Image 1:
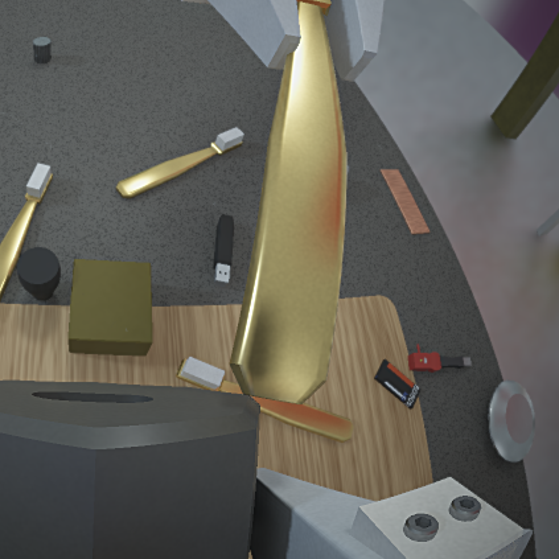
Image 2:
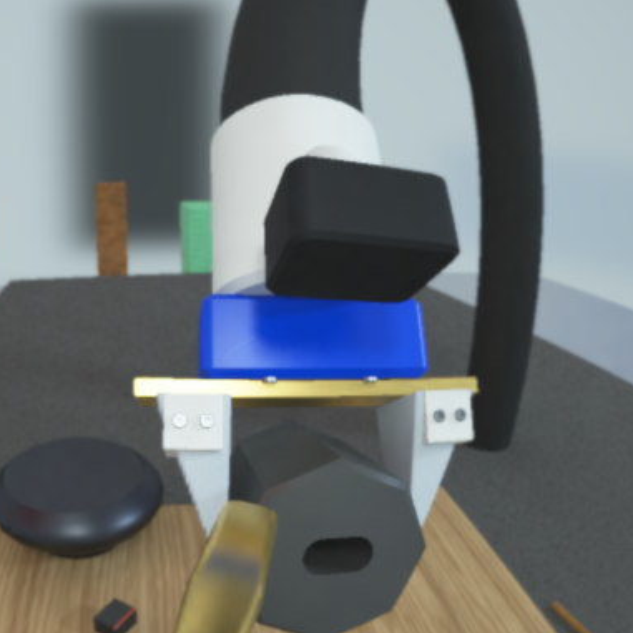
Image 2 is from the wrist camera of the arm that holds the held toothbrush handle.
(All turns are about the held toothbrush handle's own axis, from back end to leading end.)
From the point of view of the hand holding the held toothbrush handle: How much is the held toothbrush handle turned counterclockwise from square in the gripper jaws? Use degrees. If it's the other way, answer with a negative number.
-10
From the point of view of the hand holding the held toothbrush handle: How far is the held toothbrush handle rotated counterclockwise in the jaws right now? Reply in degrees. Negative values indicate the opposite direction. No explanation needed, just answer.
-10
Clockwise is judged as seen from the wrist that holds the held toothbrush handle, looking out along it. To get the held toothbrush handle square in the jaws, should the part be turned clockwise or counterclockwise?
counterclockwise
